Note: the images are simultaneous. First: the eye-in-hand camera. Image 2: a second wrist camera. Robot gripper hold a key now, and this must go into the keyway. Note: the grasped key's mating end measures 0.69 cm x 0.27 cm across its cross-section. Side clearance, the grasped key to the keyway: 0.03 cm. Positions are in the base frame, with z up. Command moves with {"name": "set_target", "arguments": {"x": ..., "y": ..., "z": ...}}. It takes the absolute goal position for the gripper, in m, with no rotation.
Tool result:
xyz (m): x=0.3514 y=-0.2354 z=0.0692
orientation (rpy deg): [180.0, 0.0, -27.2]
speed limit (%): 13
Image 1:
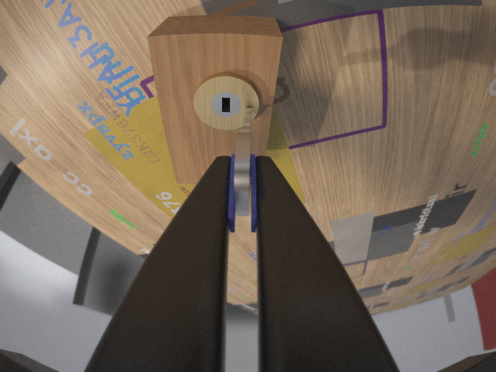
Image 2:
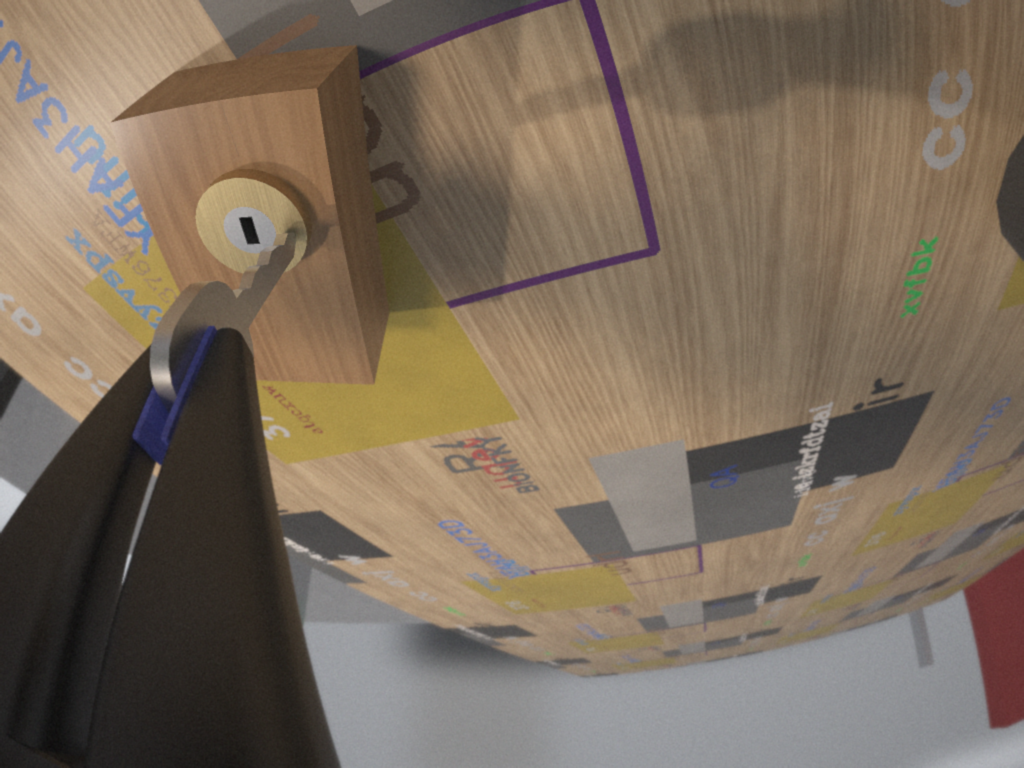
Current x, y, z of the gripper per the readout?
x=0.3514 y=-0.2354 z=0.0692
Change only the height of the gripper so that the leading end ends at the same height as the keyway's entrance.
{"name": "set_target", "arguments": {"x": 0.3514, "y": -0.2354, "z": 0.0689}}
